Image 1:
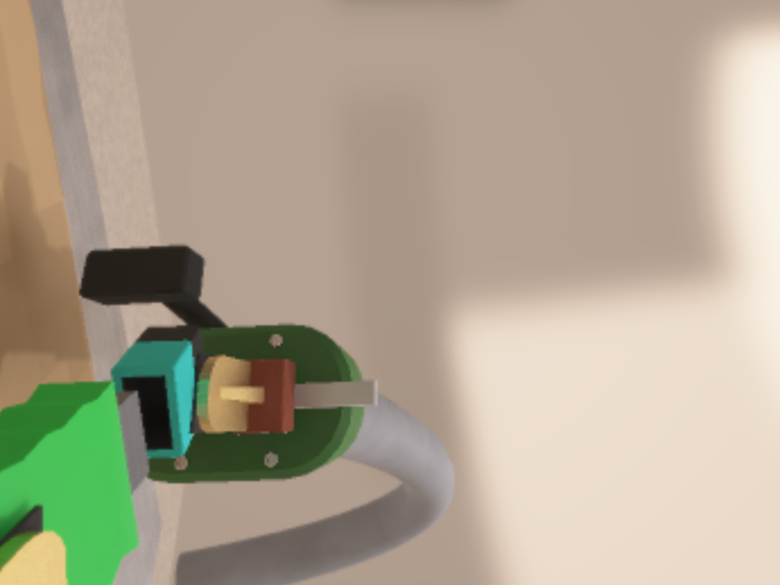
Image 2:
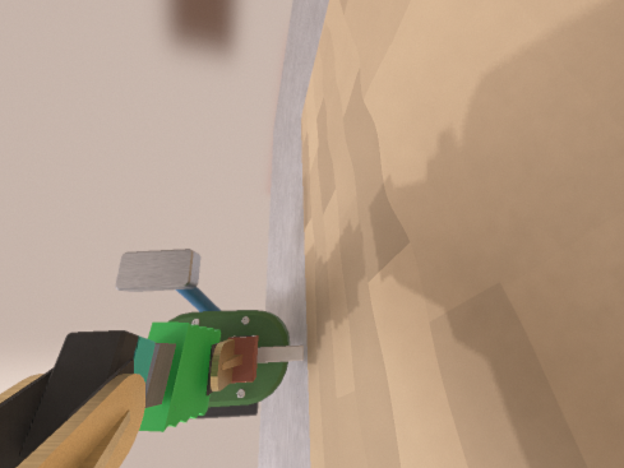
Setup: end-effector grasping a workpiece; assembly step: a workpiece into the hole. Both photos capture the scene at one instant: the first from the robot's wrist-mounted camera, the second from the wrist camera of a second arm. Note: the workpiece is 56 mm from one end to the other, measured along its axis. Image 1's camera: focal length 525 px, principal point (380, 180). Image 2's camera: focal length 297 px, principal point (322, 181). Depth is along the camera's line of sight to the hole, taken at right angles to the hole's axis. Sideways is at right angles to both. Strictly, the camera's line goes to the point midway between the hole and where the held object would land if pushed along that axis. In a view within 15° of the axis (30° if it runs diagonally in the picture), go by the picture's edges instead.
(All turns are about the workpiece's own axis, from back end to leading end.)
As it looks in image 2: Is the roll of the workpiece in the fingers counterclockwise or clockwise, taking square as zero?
Clockwise
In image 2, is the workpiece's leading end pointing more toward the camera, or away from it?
Toward
